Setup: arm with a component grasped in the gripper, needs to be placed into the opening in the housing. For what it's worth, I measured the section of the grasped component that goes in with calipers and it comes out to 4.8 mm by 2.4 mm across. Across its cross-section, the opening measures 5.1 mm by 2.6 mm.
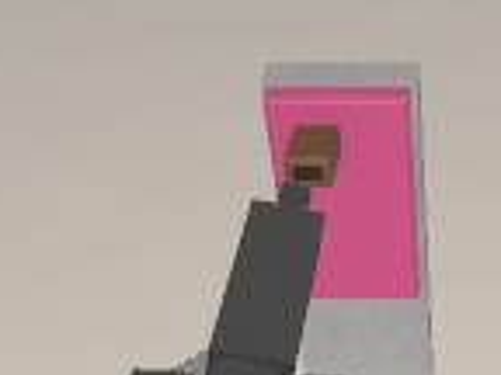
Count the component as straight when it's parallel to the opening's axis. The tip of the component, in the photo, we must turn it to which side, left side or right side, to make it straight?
right
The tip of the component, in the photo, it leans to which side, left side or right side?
left
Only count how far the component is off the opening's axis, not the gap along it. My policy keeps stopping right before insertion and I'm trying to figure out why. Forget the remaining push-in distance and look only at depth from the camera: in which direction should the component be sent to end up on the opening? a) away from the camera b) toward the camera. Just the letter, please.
a
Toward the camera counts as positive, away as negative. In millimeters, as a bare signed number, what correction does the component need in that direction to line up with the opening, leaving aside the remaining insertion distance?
-9.3
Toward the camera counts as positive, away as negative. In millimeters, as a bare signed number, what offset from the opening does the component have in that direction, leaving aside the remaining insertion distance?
9.3
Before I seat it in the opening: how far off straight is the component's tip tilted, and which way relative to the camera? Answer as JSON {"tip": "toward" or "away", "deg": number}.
{"tip": "toward", "deg": 6}
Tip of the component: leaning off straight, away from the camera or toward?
Toward
